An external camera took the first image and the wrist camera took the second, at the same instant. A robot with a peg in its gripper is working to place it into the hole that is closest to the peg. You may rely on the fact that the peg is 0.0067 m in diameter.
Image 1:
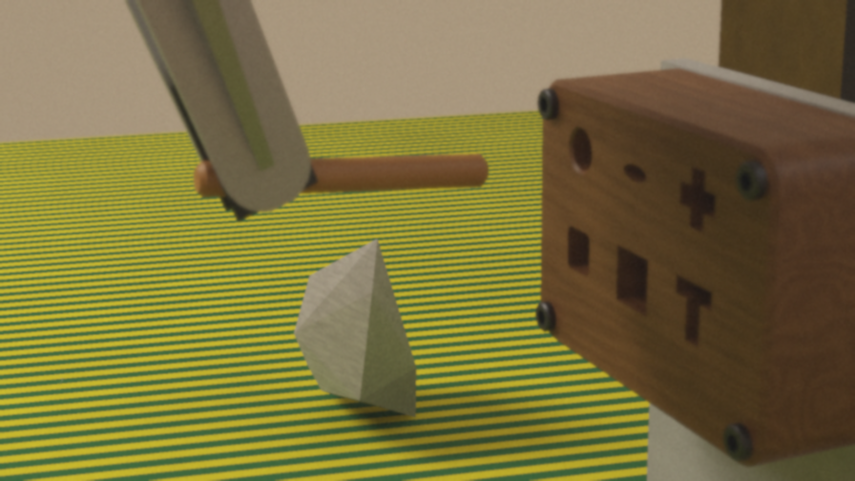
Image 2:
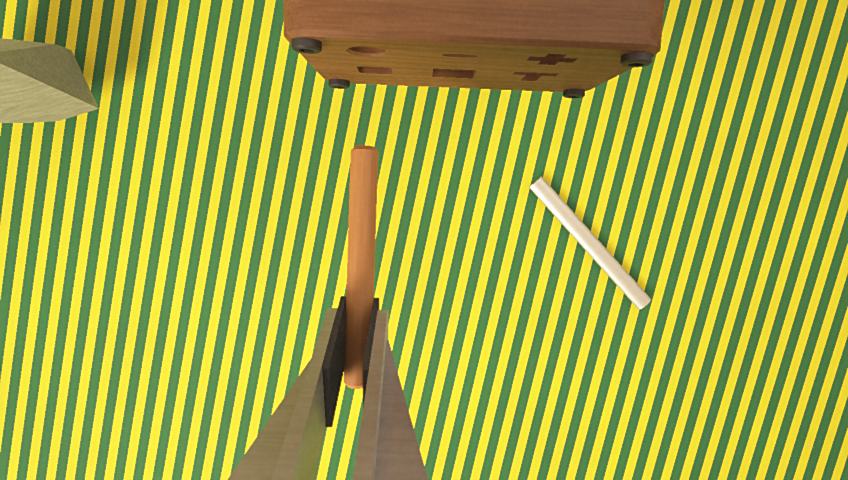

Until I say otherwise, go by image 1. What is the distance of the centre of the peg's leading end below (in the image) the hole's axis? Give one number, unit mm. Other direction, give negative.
+1.8
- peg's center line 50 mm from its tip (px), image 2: (358, 349)
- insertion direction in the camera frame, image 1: [0.92, -0.12, 0.37]
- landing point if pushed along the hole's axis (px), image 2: (367, 53)
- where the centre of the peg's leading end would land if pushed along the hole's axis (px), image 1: (579, 159)
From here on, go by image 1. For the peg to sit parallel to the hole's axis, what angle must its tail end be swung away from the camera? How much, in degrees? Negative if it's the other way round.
+1
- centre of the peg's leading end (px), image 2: (364, 146)
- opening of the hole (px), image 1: (580, 150)
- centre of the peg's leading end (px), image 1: (483, 170)
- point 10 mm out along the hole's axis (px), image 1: (537, 155)
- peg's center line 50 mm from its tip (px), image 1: (244, 178)
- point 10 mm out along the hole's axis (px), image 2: (366, 95)
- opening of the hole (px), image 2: (367, 51)
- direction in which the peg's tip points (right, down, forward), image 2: [0.04, -1.00, -0.04]
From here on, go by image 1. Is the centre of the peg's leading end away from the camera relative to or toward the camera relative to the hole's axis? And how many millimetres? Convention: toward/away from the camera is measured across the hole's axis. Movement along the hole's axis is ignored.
away, 0.7 mm
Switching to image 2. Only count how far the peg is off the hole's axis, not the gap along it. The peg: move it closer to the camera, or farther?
Closer
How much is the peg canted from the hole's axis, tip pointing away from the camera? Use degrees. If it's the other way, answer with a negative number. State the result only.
+4
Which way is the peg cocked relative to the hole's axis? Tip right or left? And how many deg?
0 deg
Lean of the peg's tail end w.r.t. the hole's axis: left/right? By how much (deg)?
0 deg
